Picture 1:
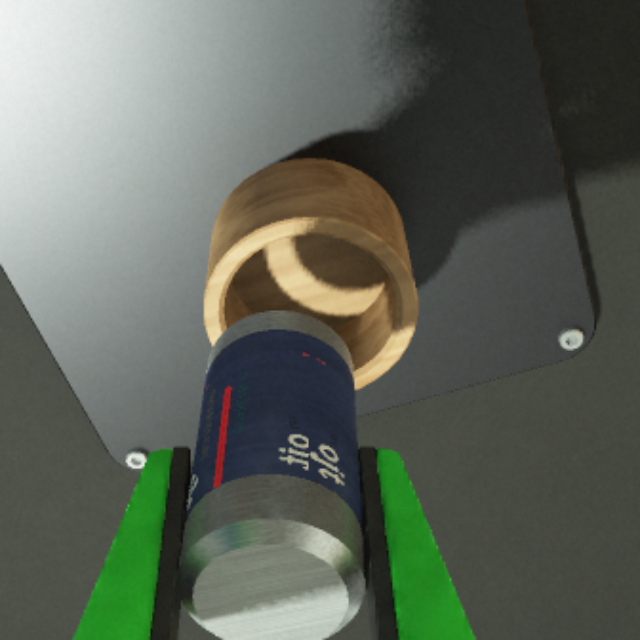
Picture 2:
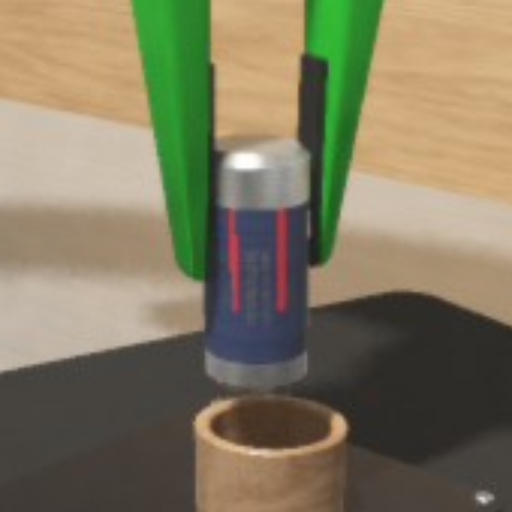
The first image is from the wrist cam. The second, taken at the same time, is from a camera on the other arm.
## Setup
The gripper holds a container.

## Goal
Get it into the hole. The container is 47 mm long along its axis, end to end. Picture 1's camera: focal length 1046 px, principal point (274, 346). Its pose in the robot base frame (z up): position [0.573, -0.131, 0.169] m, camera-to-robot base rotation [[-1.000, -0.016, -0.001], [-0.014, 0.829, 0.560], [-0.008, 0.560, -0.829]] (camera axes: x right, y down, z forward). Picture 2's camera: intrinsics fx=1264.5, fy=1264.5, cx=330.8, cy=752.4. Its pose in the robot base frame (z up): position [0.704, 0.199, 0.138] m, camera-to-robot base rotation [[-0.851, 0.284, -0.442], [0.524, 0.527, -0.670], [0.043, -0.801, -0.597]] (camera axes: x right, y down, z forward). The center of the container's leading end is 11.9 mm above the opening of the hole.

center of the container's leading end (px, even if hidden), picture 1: (280, 364)
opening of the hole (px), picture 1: (310, 314)
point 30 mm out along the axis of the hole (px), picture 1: (315, 430)
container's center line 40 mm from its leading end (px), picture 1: (272, 555)
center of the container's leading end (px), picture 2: (256, 377)
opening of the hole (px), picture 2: (271, 422)
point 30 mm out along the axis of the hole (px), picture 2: (273, 288)
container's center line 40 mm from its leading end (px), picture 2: (254, 182)
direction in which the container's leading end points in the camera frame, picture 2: [-0.03, 0.79, 0.61]
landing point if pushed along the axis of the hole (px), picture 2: (256, 428)
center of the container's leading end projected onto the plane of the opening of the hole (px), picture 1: (280, 322)

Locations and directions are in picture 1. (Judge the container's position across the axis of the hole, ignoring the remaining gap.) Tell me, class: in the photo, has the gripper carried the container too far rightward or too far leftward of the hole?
It has carried it too far leftward.

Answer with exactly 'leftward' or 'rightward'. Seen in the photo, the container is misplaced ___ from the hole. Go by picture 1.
leftward

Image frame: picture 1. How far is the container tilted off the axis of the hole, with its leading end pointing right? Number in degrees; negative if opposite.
1

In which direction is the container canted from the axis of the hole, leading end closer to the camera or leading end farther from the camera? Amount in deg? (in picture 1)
0°

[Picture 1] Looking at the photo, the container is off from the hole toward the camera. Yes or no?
No

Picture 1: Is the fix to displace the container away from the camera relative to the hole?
No

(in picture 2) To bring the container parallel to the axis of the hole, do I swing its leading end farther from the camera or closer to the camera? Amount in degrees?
closer, 1°
